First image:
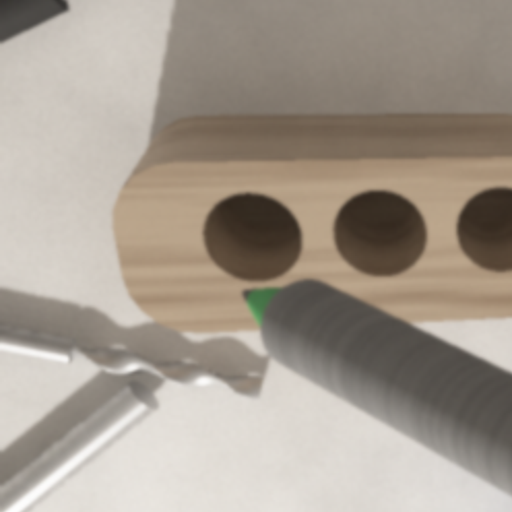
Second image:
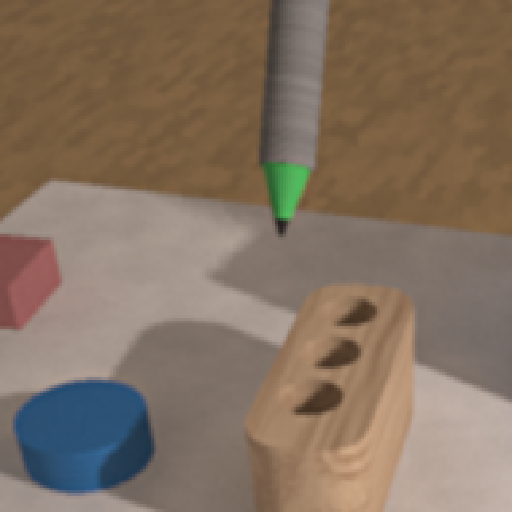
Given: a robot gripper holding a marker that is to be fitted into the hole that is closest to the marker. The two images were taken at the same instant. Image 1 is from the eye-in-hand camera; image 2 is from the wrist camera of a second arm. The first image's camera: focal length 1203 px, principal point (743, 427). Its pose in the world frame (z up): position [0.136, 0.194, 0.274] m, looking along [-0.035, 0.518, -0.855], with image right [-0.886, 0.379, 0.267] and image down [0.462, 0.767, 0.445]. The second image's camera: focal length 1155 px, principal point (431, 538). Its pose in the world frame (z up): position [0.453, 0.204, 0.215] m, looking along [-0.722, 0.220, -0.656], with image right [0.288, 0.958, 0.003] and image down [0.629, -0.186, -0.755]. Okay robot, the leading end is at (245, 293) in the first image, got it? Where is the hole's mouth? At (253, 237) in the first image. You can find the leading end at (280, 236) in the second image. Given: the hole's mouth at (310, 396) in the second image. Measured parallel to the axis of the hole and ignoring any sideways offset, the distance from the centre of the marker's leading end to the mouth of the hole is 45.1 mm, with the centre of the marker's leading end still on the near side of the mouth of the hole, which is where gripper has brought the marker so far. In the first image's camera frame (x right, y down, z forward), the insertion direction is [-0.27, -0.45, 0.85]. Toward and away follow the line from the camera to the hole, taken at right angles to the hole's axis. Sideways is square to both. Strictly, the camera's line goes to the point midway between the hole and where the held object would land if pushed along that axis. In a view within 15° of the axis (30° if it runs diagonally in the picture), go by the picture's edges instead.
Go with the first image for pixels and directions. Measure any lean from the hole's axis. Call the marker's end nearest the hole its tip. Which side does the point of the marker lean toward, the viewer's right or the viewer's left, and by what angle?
The viewer's left, 32°

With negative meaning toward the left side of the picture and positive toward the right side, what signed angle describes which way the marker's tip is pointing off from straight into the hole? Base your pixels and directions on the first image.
-32°

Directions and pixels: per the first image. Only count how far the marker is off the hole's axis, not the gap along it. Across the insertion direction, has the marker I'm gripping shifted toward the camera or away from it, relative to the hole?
It has shifted toward the camera.
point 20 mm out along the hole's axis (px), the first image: (244, 273)
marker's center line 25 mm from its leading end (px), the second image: (289, 132)
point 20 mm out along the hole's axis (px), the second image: (305, 332)
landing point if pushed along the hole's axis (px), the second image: (294, 389)
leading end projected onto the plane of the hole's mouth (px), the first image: (266, 209)
